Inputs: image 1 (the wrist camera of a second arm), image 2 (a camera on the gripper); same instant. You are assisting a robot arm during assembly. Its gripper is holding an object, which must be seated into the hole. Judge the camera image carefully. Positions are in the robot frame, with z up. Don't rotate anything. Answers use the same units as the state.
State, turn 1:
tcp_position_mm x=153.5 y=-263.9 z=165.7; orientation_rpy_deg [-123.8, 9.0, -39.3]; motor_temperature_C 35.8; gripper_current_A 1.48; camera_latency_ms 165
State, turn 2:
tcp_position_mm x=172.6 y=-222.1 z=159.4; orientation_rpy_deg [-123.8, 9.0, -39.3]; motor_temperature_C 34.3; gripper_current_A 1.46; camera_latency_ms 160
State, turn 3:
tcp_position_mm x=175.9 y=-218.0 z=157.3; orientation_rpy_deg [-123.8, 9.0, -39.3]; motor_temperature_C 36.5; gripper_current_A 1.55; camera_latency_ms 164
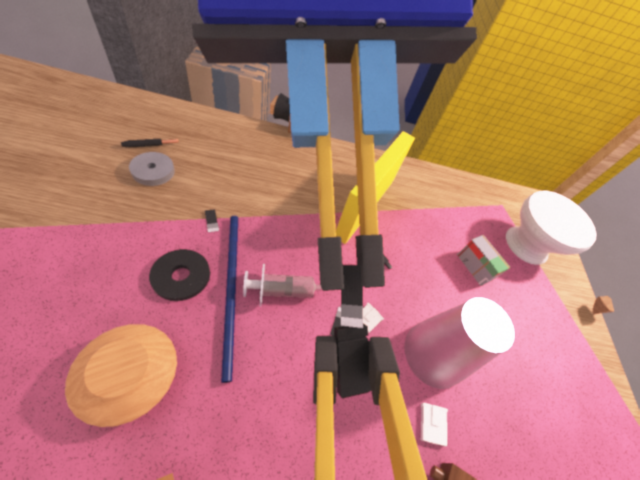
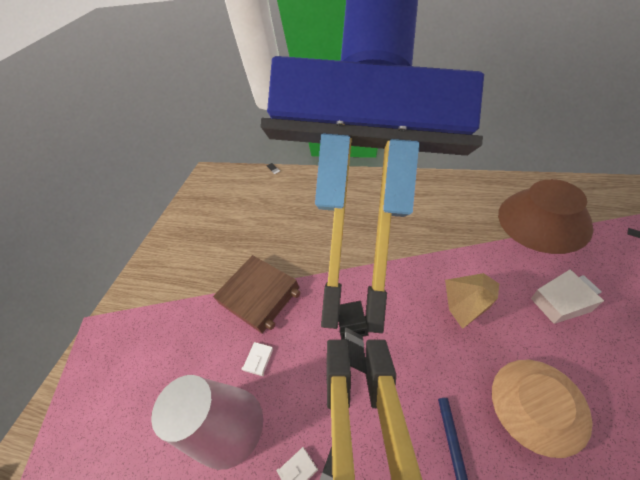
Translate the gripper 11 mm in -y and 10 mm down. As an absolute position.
x=175.9 y=-229.0 z=147.3
